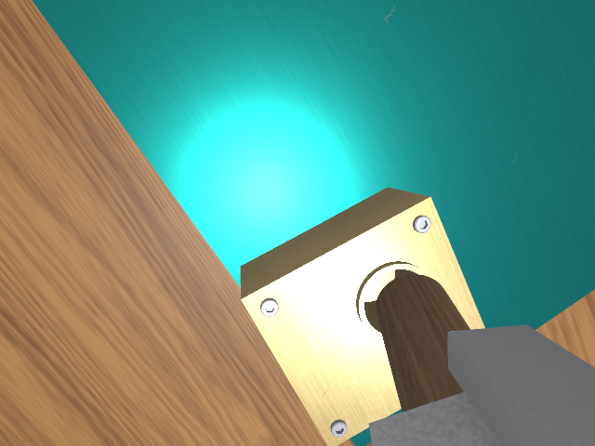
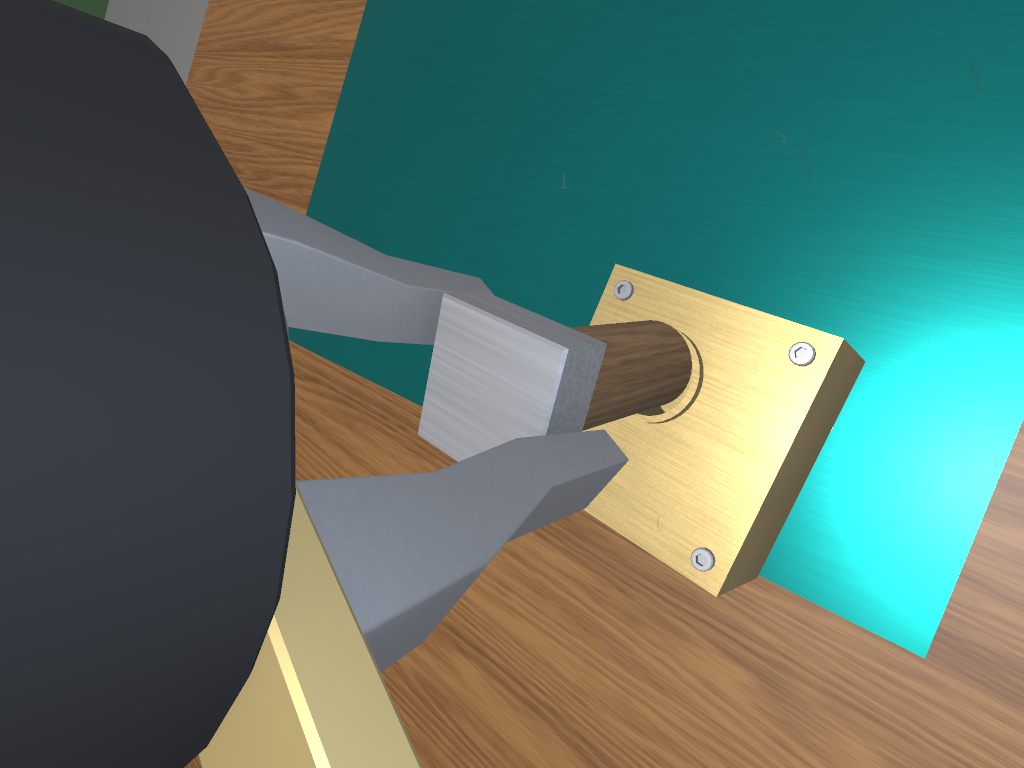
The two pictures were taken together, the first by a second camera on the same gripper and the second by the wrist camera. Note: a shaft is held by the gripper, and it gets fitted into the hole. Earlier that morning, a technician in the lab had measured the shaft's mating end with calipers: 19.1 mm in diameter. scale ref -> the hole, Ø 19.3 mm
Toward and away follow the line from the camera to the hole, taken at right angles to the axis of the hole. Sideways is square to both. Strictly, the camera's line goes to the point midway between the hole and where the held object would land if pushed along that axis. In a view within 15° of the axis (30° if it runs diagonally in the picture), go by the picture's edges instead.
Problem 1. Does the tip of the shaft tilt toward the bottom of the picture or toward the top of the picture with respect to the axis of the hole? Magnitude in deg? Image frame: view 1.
up, 14°
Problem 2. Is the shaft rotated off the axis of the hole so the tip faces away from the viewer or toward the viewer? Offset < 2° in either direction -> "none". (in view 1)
away
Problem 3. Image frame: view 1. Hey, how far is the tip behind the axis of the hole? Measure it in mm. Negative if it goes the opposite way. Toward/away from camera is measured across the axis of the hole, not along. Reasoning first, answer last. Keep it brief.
View 1: tip at (411, 306), hole at (398, 303)
View 2: tip at (651, 363), hole at (651, 373)
Let g be the gap along the axis, d the offset away from view 1's camera, and s the offset downward in view 1
s ≈ -1.8 mm
In view 1 it looks 3.1 mm out along the axis: 0.54 g + 0.84 d + 0.01 s = 3.1
In view 2 it looks 0.7 mm out along the axis: 0.43 g - 0.87 d - 0.23 s = 0.7
Solving: g = 3.6 mm, d = 1.4 mm
Answer: 1.4
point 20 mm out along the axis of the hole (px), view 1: (435, 337)
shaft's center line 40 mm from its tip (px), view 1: (468, 435)
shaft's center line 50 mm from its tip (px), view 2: (499, 394)
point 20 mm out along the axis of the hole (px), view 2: (609, 360)
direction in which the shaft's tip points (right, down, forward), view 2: [0.66, -0.12, 0.74]
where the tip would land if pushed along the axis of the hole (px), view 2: (657, 365)
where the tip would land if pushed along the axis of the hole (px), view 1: (405, 301)
